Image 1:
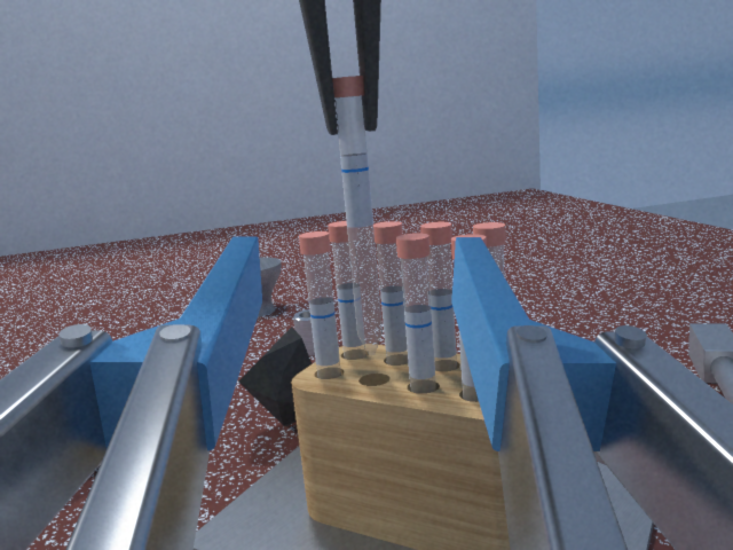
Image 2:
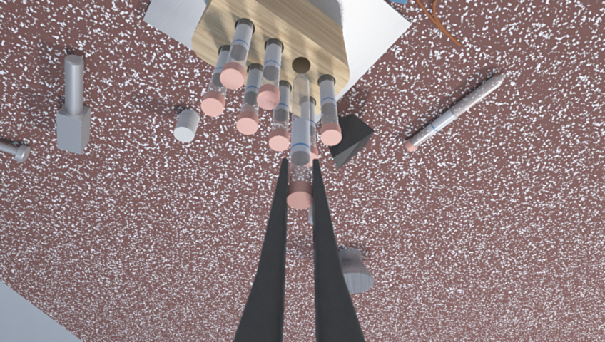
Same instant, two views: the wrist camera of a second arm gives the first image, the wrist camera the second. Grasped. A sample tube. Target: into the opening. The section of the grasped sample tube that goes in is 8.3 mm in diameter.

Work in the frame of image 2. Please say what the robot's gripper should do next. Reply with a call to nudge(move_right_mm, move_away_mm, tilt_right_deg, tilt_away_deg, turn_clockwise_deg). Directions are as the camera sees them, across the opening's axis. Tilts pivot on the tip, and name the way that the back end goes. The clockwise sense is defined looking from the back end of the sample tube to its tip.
nudge(0.0, -0.8, 0, 0, 0)
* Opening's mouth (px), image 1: (374, 379)
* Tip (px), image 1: (371, 354)
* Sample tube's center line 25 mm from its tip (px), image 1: (365, 282)
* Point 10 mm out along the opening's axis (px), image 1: (371, 351)
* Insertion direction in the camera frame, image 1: [0.09, 0.96, 0.25]
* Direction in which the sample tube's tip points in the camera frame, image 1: [0.09, 0.96, 0.26]
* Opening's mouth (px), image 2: (301, 65)
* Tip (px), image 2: (301, 74)
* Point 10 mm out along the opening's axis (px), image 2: (301, 74)
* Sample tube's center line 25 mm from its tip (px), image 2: (300, 101)
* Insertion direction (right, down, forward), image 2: [0.00, -0.70, 0.72]
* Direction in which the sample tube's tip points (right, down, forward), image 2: [0.00, -0.70, 0.72]
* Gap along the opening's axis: 9 mm
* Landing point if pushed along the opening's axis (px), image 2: (301, 66)
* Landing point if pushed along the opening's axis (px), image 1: (374, 378)
